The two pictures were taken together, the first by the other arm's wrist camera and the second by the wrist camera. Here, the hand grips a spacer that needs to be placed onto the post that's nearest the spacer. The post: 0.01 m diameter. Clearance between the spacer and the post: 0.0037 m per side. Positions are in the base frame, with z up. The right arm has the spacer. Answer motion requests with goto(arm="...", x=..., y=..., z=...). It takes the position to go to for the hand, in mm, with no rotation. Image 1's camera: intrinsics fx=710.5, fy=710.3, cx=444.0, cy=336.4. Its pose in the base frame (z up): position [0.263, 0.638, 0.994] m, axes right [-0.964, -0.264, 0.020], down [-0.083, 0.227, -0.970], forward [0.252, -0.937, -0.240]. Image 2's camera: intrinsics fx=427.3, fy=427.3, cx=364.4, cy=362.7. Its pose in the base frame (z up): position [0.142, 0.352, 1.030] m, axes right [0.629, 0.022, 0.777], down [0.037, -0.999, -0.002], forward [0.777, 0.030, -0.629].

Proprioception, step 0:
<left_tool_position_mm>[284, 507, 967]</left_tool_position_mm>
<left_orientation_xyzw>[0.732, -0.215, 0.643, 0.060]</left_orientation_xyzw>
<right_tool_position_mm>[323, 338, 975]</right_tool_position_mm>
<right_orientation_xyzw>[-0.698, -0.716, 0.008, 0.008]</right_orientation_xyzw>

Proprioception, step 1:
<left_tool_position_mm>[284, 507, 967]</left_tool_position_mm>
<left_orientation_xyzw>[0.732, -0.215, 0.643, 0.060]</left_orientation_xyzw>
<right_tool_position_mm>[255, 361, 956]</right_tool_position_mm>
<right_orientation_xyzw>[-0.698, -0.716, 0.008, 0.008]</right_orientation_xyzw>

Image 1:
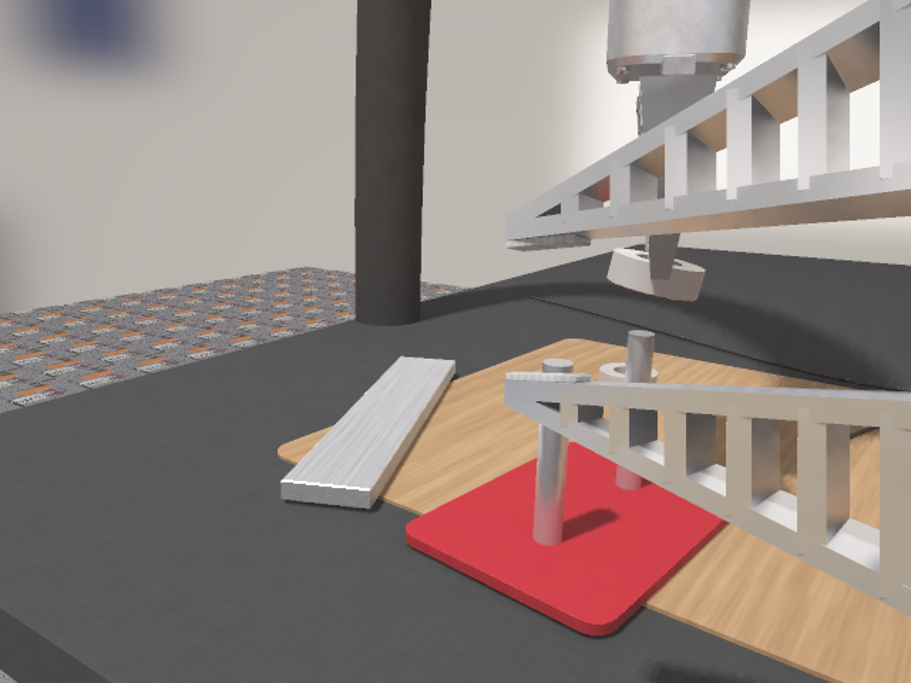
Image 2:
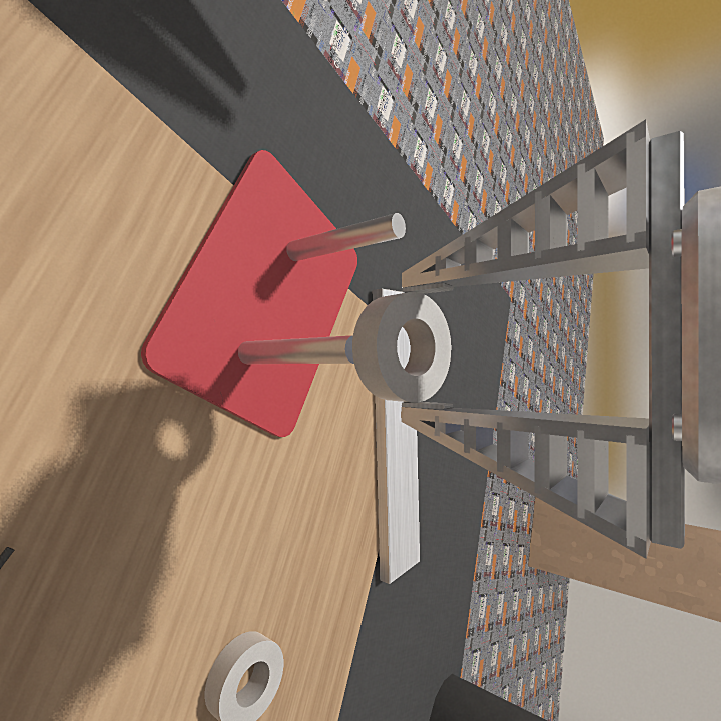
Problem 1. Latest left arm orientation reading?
[0.732, -0.215, 0.643, 0.060]

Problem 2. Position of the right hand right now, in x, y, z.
[255, 361, 956]

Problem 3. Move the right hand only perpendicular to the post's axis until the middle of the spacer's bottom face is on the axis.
goto(arm="right", x=257, y=361, z=956)
